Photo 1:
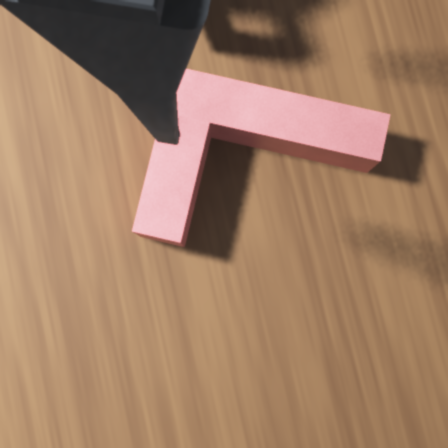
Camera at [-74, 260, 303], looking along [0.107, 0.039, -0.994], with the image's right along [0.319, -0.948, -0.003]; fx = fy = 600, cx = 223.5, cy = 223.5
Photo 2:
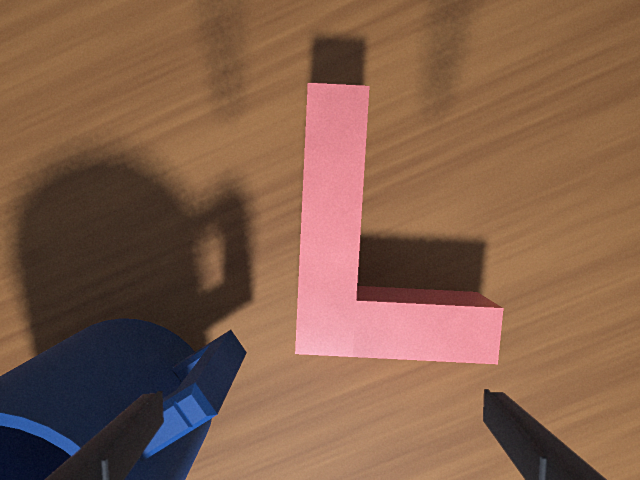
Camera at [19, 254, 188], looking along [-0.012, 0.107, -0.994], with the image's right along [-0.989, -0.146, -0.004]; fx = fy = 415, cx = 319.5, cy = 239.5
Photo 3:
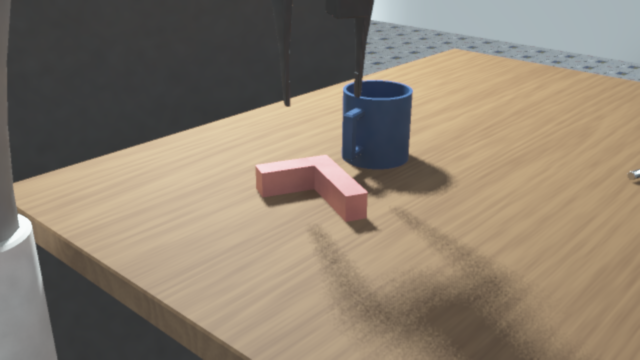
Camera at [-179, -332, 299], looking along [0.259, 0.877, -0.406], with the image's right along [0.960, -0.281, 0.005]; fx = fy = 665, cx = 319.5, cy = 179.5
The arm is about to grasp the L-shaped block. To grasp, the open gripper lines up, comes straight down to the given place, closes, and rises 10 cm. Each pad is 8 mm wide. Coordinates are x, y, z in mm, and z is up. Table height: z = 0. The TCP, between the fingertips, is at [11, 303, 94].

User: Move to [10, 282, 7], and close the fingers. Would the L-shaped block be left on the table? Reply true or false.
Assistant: false

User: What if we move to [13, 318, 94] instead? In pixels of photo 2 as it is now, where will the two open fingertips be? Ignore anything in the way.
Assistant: [148, 463] and [462, 462]

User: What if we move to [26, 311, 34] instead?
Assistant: [182, 341] and [380, 340]

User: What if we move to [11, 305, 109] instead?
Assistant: [134, 454] and [509, 453]

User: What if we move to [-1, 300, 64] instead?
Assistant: [239, 354] and [484, 352]
